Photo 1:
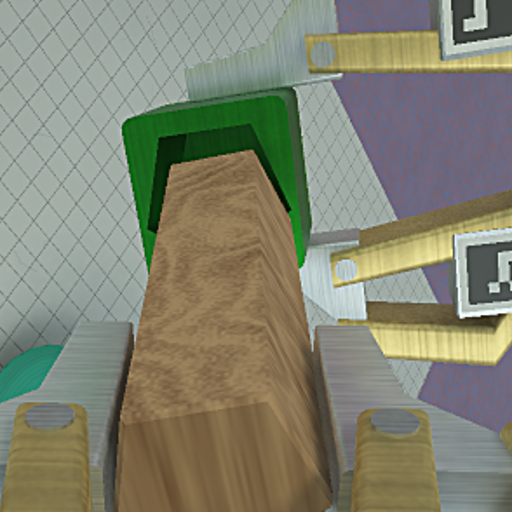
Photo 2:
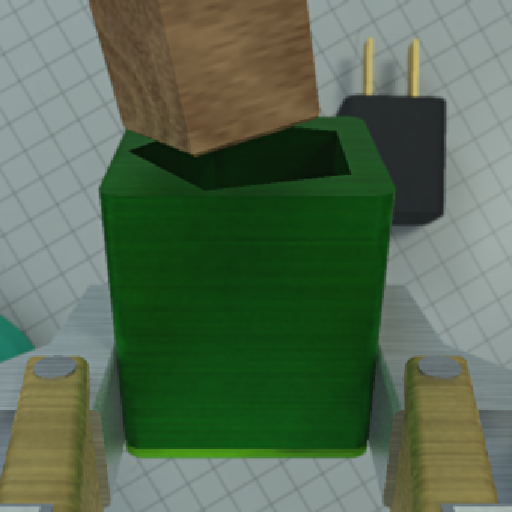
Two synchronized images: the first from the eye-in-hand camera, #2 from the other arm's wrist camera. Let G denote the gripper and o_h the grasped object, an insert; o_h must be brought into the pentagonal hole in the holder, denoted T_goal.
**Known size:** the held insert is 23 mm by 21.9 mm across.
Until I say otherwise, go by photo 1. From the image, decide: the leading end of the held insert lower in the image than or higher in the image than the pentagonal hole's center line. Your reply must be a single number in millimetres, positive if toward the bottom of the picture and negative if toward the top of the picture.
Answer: 2

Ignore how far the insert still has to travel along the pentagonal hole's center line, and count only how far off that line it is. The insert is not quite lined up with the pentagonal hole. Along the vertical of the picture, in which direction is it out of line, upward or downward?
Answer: Downward

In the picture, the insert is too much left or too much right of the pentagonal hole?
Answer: Too much right

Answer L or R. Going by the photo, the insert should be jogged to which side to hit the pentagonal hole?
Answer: L

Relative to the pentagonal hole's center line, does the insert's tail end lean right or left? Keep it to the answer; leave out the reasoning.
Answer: Right

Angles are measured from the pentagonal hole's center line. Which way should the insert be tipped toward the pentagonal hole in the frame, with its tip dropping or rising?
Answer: dropping

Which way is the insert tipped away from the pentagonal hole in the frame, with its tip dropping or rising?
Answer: rising

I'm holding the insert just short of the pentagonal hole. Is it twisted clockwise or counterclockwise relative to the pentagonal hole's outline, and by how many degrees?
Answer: Counterclockwise, 2 degrees.
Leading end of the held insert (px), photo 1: (222, 210)
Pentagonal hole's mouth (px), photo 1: (214, 195)
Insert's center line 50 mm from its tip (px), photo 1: (219, 339)
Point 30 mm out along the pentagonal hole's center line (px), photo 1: (187, 228)
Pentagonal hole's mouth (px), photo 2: (246, 150)
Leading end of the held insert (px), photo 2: (228, 112)
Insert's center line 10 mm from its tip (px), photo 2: (210, 20)
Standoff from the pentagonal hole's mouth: 5 mm
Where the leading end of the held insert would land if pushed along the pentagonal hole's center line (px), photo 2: (228, 155)
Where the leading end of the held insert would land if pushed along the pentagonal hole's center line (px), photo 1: (226, 205)
